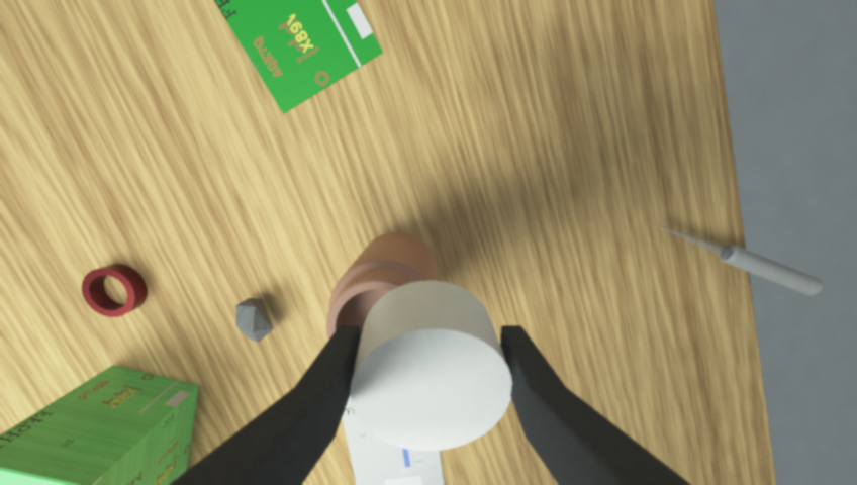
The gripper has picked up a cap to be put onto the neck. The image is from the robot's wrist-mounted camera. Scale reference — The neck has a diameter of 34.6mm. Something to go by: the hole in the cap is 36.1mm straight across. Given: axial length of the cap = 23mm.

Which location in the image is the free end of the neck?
(378, 330)
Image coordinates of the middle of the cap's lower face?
(428, 336)
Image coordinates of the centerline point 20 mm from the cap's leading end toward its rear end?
(431, 387)
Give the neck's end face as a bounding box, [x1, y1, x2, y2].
[327, 281, 429, 376]
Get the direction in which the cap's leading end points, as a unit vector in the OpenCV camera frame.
[-0.05, -0.39, 0.92]
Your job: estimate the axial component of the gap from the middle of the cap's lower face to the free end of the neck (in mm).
5.6 mm
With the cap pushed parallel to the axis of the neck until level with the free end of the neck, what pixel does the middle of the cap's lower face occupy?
(428, 328)
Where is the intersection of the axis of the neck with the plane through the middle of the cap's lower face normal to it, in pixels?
(376, 339)
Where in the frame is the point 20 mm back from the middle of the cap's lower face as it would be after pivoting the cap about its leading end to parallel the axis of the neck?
(427, 375)
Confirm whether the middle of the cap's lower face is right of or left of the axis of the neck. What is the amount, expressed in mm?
Right, 15.7 mm
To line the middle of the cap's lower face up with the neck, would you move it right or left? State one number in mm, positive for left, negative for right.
15.7
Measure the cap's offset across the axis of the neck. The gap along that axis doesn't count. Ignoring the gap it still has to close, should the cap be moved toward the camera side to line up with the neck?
No
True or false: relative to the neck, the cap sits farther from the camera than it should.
False
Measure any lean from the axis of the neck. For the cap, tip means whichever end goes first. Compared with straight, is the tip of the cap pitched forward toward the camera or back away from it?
The tip is pitched forward toward the camera.
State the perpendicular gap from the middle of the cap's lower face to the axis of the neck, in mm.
16.0 mm
